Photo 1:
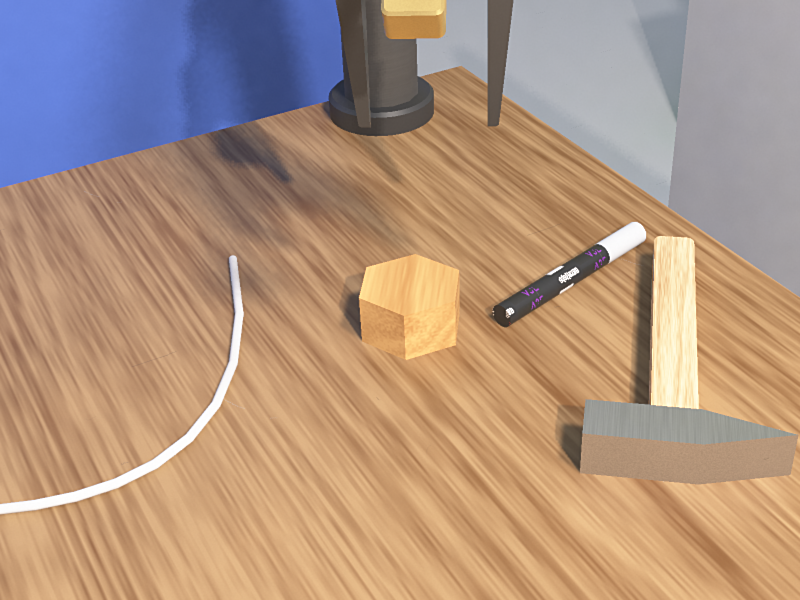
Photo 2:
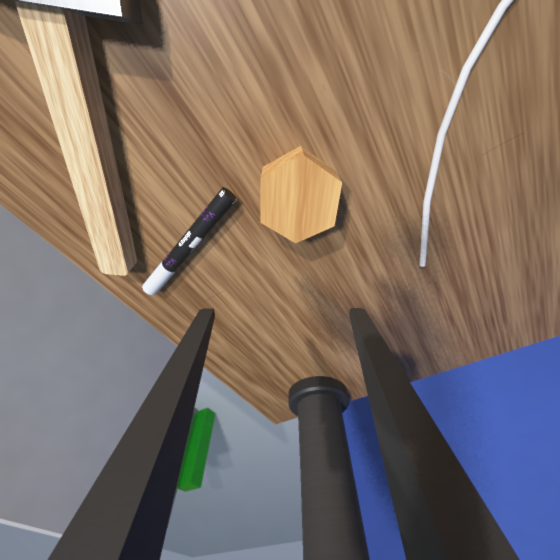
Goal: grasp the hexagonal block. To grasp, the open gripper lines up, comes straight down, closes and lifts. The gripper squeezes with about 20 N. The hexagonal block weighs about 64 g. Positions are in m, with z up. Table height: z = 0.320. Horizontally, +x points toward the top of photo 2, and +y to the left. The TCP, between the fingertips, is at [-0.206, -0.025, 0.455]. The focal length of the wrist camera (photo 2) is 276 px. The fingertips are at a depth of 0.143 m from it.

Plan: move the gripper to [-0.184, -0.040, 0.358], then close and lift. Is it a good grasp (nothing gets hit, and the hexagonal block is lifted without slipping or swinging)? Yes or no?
No

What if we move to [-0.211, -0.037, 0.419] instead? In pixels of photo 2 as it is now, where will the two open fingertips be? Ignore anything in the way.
[246, 278] and [356, 278]

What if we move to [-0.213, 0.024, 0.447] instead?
[131, 310] and [256, 310]

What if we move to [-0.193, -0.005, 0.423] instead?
[188, 257] and [308, 256]
